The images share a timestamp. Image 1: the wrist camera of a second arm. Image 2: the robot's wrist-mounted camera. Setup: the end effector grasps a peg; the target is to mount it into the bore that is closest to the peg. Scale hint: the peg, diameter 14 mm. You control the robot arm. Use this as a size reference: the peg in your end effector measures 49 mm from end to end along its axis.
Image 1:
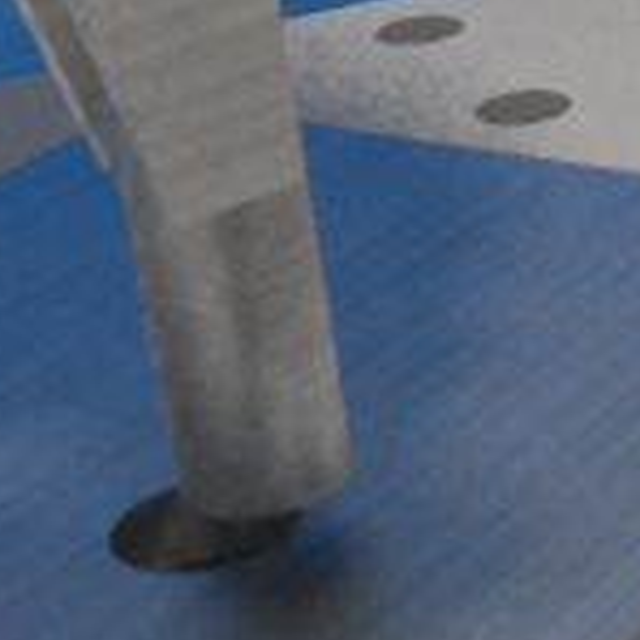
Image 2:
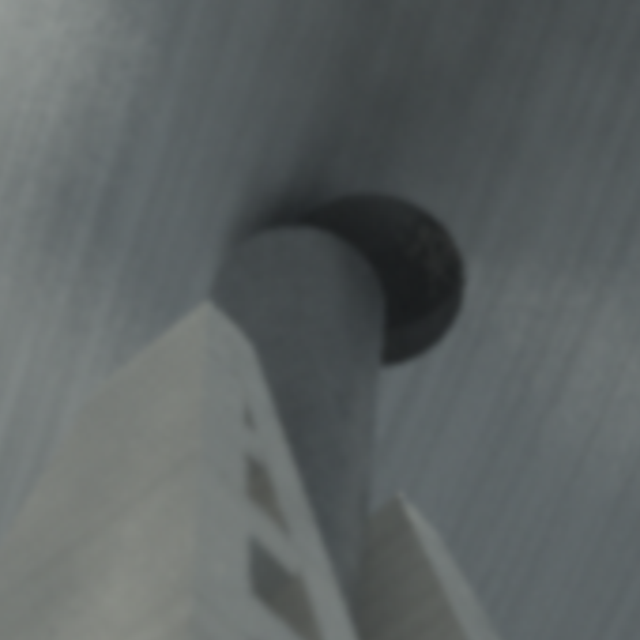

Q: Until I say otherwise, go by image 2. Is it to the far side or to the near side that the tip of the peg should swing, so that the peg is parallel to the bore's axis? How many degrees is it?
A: 1 degree to the far side
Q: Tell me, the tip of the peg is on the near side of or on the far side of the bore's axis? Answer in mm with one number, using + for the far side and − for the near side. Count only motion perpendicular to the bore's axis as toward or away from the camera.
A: 1
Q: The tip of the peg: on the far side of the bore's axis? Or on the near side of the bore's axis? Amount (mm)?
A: 1 mm to the far side
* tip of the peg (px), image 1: [266, 475]
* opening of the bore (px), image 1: [206, 523]
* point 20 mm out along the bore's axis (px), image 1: [166, 305]
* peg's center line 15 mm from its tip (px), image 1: [236, 309]
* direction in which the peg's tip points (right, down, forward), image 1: [0.06, 0.92, 0.38]
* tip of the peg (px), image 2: [296, 307]
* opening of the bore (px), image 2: [370, 282]
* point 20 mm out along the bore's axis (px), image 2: [355, 392]
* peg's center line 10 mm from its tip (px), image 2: [285, 363]
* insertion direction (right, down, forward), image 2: [0.15, -0.18, 0.97]
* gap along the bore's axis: 4 mm
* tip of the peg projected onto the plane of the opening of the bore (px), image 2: [300, 286]
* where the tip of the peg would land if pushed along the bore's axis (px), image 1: [274, 521]
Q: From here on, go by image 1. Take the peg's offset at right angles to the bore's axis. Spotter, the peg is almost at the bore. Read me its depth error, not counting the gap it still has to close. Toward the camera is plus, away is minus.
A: +2 mm
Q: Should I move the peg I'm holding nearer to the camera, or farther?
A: I should move it farther.
